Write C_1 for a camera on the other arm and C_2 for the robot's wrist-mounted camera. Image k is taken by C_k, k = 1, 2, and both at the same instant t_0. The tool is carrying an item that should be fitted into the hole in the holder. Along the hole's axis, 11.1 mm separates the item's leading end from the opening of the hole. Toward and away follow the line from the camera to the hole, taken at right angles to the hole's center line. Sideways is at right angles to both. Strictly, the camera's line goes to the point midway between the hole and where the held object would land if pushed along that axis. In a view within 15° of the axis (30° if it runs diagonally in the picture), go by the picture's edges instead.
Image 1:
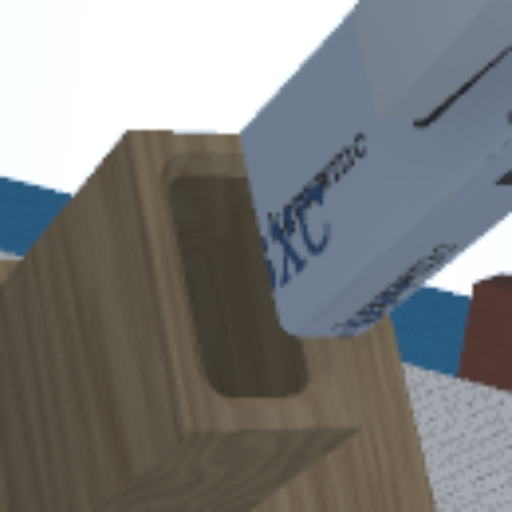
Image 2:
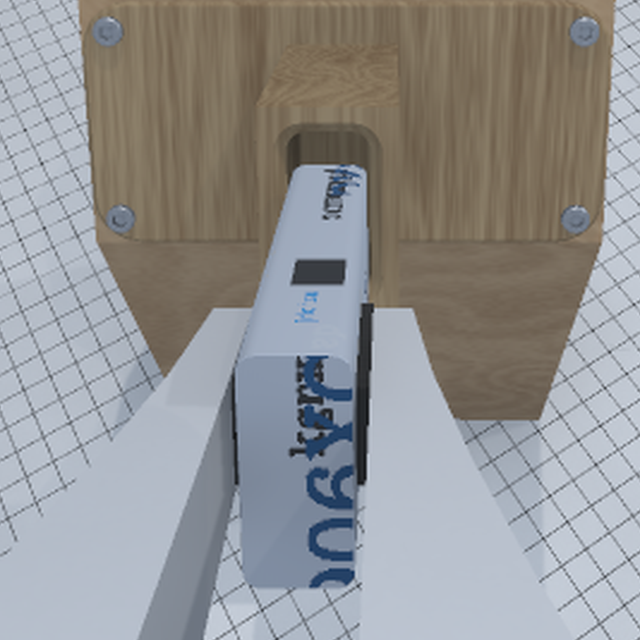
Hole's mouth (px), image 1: (245, 277)
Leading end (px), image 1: (302, 229)
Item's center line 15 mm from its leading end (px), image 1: (377, 159)
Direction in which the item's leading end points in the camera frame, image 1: [-0.42, 0.36, 0.83]
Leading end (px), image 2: (330, 245)
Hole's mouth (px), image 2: (328, 217)
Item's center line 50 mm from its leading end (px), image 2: (299, 456)
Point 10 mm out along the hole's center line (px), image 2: (324, 243)
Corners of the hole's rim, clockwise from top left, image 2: (284, 134), (370, 134), (370, 296), (288, 296)
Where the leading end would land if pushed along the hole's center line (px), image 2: (335, 216)
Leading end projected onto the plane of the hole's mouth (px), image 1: (253, 276)
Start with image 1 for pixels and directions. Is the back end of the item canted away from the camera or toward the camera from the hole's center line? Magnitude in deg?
0°
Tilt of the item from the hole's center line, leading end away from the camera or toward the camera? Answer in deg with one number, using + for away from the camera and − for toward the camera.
0
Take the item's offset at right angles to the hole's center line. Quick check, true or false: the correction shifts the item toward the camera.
True
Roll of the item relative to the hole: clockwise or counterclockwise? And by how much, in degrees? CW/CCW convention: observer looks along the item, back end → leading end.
0°
